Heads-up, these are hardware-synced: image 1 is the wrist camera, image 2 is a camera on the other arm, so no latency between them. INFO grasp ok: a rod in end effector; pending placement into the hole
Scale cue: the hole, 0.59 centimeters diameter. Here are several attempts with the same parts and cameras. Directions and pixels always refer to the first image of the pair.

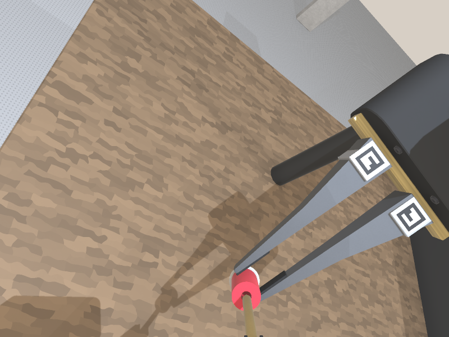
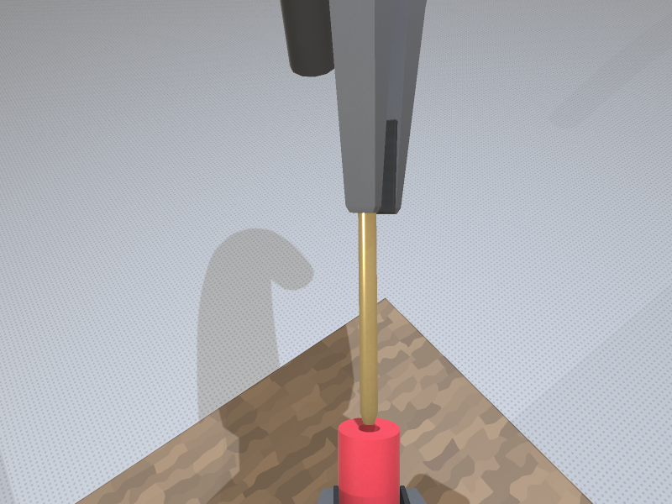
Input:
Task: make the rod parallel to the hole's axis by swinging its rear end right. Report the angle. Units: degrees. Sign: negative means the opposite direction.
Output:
0

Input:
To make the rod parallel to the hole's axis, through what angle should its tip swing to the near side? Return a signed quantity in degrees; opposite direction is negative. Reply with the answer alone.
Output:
-1
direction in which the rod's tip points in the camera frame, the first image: [0.01, -0.01, 1.00]

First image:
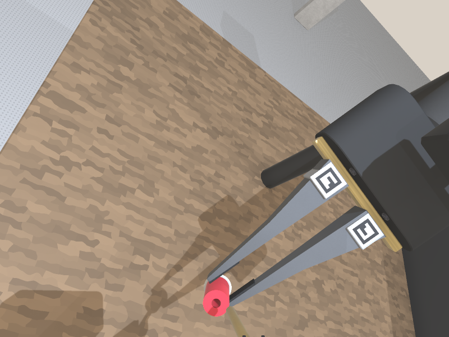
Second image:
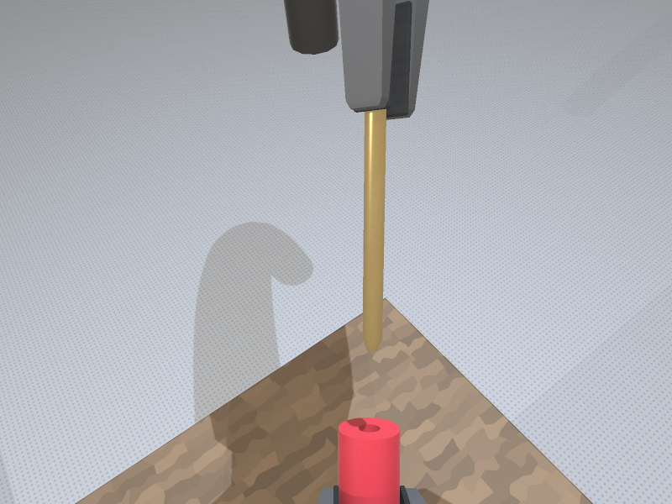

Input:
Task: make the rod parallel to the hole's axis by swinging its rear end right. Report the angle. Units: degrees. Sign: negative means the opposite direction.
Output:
-9

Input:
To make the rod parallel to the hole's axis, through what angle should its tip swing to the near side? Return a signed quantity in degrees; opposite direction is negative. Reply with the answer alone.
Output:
7
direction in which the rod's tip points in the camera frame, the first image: [-0.14, 0.10, 0.99]

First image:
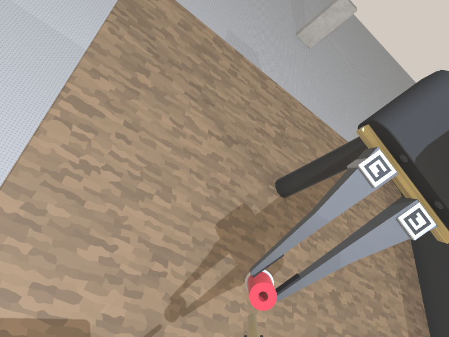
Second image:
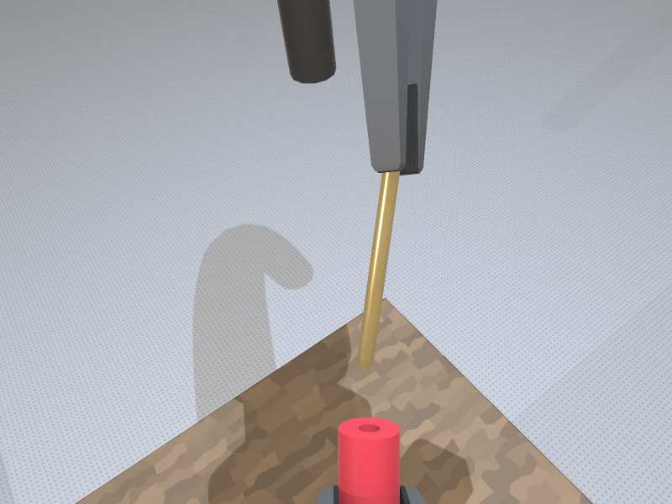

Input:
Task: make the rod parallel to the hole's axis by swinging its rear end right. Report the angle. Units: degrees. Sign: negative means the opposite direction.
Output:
1

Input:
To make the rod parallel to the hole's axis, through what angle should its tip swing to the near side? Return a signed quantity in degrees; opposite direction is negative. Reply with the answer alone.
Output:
8
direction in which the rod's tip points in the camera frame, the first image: [0.06, 0.17, 0.98]

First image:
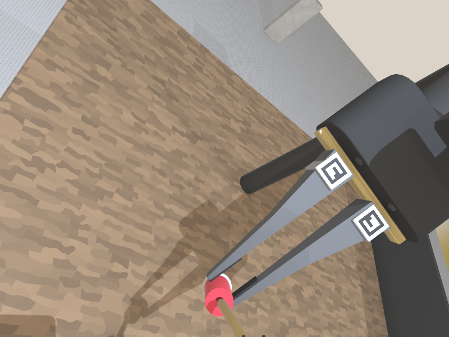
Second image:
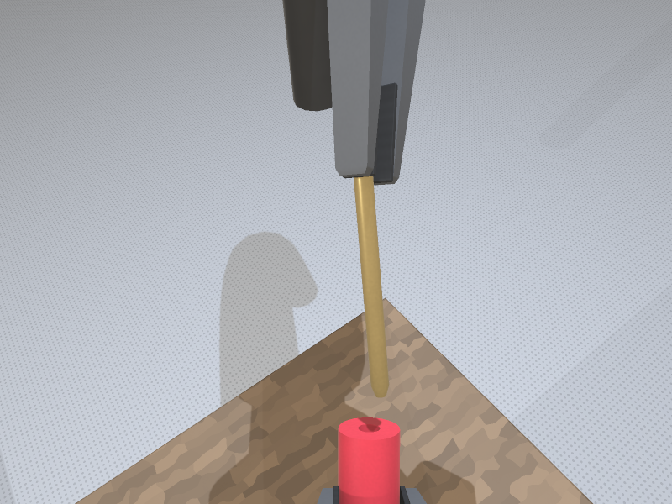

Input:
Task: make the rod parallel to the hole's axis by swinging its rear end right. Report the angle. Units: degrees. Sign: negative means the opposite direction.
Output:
-8

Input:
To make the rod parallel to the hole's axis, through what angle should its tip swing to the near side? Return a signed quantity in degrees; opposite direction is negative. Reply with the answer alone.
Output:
-2
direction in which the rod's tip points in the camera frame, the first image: [-0.22, 0.02, 0.97]

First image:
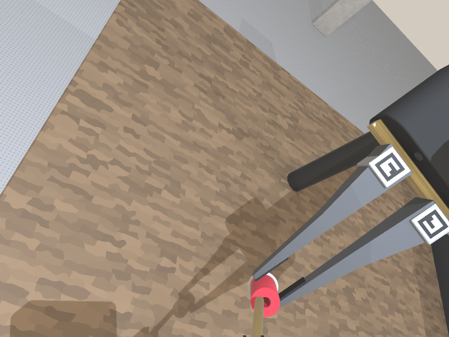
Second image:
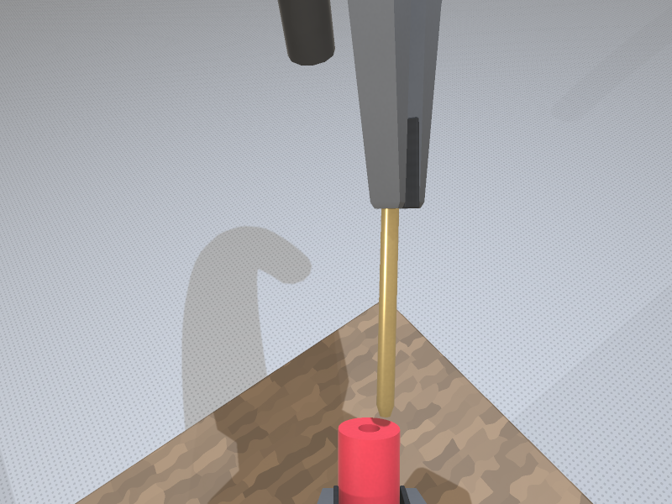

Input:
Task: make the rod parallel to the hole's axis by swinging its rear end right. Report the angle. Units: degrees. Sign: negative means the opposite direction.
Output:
4

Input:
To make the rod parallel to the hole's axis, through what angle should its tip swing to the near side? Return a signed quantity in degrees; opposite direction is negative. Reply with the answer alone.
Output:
0
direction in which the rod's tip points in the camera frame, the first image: [0.13, 0.00, 0.99]
